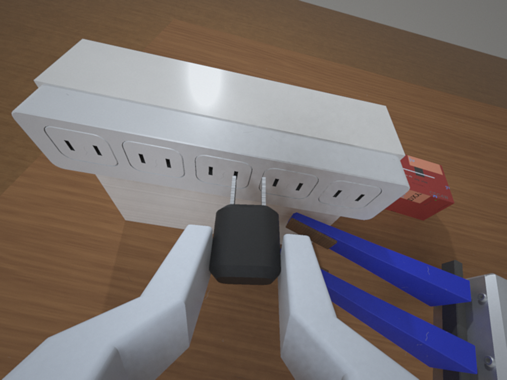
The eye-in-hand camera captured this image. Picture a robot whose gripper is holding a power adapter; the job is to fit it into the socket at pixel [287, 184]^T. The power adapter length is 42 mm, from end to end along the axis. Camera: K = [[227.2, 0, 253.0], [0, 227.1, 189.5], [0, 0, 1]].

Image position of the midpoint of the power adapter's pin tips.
[249, 180]

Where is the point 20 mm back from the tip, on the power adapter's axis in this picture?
[247, 221]

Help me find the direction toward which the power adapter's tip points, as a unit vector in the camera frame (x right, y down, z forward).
[0.02, -0.83, 0.55]

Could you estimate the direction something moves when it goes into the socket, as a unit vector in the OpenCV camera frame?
[0.09, -0.82, 0.57]

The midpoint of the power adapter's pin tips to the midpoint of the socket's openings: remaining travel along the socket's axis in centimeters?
1.0 cm

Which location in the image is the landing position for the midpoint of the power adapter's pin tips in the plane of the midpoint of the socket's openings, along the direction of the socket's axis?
[251, 162]

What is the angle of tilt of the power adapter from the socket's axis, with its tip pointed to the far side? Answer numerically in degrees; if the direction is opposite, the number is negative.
-1.2

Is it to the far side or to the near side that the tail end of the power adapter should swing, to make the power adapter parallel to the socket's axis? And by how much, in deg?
near side, 1.2°

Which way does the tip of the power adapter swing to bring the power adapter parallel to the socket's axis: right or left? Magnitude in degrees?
right, 3.9°

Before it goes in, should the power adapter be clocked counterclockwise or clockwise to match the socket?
clockwise

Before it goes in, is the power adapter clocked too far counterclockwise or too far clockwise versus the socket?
counterclockwise

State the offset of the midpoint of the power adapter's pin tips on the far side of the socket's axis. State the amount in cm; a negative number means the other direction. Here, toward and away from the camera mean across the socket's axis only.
-1.6

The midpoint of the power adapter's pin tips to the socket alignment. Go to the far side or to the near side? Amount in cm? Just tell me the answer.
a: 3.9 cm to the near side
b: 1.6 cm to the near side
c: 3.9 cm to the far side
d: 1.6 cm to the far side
d
